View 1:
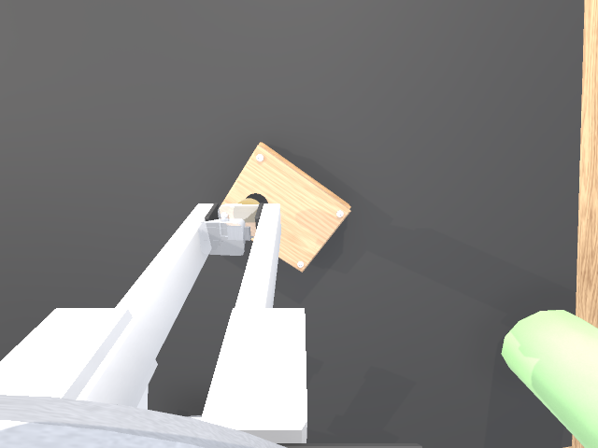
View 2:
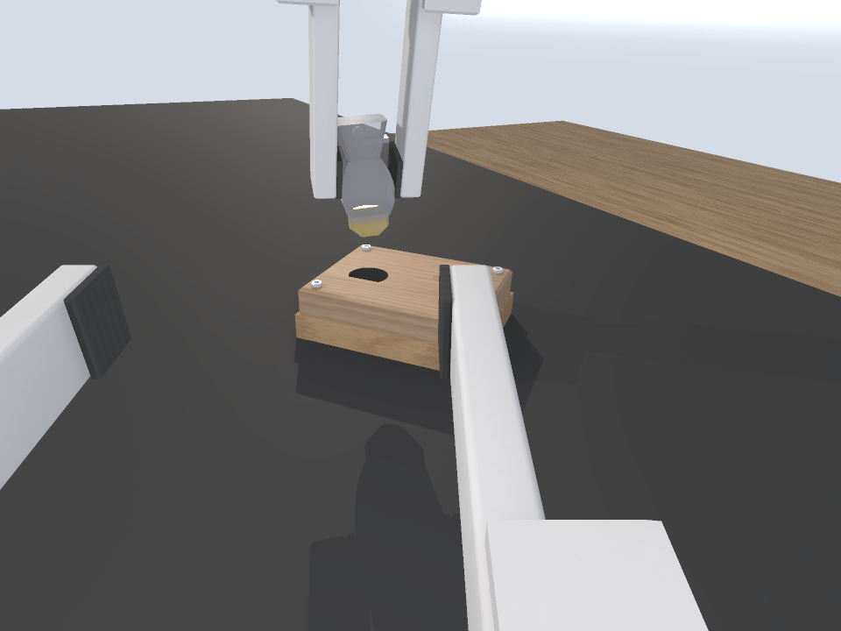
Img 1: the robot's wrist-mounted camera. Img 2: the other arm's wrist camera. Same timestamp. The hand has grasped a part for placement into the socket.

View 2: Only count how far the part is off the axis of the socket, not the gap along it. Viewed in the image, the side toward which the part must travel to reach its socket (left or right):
Left

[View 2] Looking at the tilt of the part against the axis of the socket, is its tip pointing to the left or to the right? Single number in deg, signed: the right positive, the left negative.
+4.5

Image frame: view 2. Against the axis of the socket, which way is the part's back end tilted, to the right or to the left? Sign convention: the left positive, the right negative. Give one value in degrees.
+4.5

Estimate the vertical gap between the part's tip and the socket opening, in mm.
17.8 mm

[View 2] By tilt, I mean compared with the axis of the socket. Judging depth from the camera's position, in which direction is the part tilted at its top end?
Toward the camera's position

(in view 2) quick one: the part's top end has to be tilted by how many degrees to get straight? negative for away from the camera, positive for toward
-2.4°

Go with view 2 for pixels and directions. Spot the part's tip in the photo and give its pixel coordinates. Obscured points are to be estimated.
x=369, y=234

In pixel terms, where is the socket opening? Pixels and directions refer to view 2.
x=368, y=275

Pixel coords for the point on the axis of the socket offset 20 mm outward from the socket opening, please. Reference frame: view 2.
x=368, y=230

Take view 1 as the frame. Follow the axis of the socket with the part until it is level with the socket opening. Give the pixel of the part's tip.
x=257, y=203

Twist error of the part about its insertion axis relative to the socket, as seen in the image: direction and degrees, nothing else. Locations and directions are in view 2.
counterclockwise 34.9°

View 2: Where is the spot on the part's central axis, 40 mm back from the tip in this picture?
x=360, y=135

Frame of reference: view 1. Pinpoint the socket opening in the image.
x=256, y=205

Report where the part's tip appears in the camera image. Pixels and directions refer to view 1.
x=252, y=210

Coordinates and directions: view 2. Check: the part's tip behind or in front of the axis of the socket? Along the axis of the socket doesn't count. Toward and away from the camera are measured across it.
behind

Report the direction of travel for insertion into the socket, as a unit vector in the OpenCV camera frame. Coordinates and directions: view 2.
[-0.03, 0.89, 0.46]

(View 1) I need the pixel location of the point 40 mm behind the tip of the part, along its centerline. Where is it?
x=226, y=234

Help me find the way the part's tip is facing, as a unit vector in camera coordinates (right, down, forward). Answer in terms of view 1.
[0.11, -0.32, 0.94]

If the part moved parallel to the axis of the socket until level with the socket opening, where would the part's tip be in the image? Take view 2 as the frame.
x=370, y=273

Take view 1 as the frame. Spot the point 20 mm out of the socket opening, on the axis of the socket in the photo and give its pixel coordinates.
x=249, y=213
